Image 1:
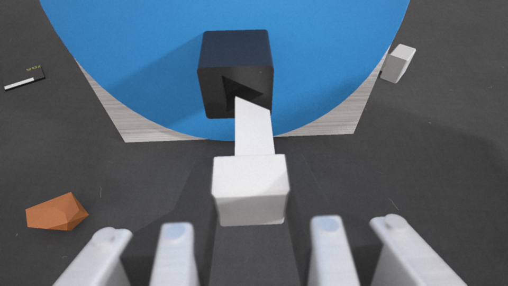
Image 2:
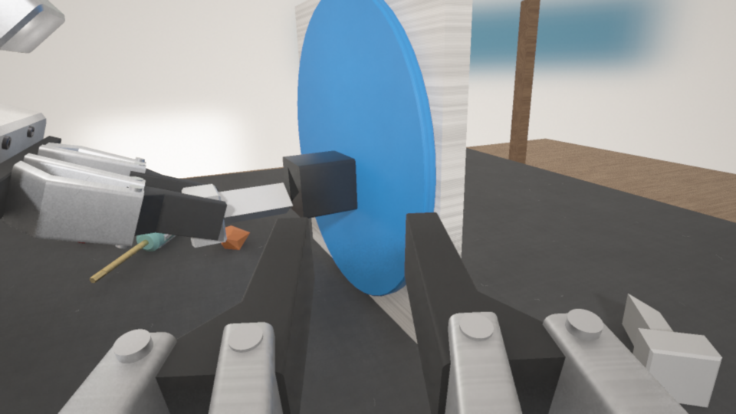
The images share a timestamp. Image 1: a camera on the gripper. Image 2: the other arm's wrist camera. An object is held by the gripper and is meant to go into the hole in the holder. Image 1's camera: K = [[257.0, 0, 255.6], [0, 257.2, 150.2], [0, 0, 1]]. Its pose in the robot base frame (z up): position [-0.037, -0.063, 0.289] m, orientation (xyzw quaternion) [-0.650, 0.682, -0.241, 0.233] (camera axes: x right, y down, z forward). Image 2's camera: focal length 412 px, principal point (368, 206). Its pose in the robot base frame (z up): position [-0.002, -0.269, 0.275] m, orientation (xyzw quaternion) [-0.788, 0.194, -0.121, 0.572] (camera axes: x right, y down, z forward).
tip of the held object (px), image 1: (247, 111)
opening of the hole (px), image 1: (237, 94)
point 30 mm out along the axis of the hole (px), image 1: (237, 146)
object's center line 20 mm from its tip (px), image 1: (248, 144)
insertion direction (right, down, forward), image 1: [-0.05, -0.77, 0.63]
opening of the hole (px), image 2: (292, 186)
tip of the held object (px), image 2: (287, 200)
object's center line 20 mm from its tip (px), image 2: (249, 206)
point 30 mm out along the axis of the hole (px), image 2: (235, 195)
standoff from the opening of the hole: 4.6 mm
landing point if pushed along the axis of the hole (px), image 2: (295, 199)
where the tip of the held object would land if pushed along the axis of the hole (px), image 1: (247, 104)

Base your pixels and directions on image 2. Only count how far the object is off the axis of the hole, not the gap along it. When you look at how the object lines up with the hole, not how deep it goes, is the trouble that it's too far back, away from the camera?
No

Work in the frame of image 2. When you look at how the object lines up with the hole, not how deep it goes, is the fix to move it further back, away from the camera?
Yes

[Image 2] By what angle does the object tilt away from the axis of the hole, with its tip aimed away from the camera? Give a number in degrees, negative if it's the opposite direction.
0

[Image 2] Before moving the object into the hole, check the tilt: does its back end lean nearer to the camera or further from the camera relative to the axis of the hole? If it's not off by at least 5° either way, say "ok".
ok

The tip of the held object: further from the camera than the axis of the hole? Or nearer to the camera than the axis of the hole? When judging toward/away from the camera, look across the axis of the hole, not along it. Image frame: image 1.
further

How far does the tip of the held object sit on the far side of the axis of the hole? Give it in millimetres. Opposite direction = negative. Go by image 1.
5.7
